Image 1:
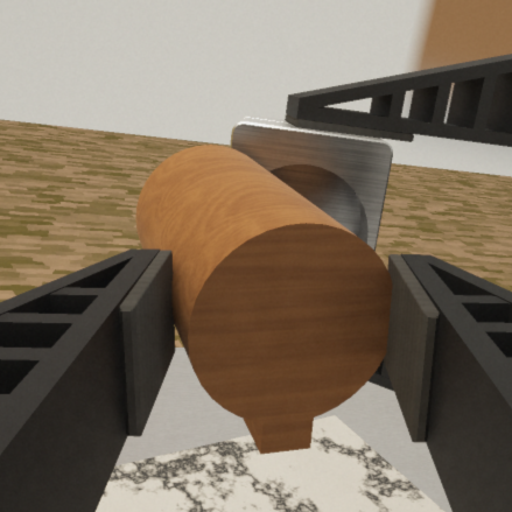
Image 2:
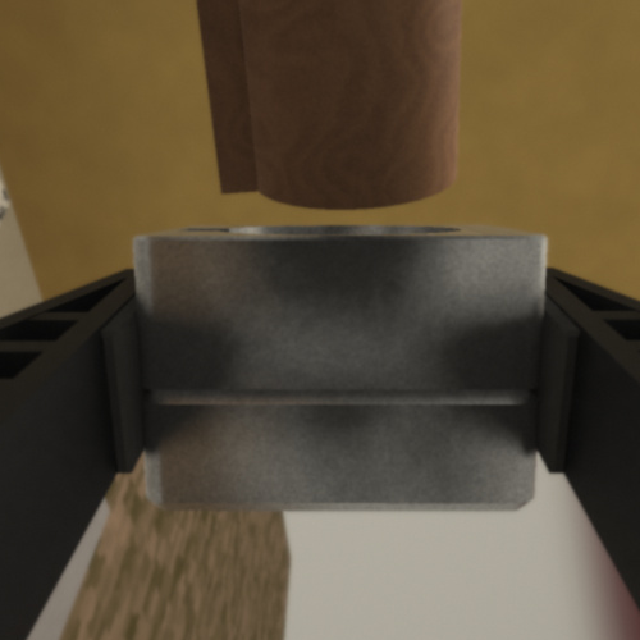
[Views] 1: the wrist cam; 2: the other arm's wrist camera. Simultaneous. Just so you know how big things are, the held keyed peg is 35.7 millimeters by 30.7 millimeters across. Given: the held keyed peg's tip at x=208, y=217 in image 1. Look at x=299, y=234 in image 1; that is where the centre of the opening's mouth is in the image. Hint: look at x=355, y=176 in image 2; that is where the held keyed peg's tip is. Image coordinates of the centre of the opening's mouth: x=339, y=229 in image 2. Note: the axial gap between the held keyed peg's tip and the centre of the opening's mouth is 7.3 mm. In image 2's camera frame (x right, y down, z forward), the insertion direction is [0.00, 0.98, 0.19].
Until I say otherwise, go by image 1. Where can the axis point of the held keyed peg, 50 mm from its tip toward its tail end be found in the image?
x=279, y=307

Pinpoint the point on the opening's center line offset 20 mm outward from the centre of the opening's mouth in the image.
x=301, y=255

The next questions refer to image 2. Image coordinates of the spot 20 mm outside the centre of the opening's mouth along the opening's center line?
x=339, y=66

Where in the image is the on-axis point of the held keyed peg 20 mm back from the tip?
x=349, y=36

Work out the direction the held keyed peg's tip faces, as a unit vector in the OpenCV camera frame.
[0.05, 0.87, 0.49]

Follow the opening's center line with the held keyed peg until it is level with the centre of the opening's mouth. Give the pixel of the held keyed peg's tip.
x=355, y=224

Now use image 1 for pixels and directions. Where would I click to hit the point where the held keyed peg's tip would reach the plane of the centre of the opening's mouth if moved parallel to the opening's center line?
x=212, y=211

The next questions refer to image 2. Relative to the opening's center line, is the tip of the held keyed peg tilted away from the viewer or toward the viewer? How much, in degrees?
Away, 18.5°

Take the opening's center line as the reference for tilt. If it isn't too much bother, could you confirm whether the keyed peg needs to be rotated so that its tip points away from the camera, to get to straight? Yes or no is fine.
No

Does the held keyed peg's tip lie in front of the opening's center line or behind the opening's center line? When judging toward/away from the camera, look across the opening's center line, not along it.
Behind

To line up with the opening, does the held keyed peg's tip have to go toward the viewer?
Yes

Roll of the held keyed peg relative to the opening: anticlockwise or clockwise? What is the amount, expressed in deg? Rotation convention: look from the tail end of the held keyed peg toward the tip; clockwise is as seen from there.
Anticlockwise, 4.3°

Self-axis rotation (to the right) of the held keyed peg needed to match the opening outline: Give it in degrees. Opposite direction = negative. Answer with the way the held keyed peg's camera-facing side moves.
-4.3

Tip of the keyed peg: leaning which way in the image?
Right

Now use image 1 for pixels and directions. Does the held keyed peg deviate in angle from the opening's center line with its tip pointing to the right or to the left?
Left

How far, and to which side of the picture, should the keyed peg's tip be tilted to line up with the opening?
17.9° to the right
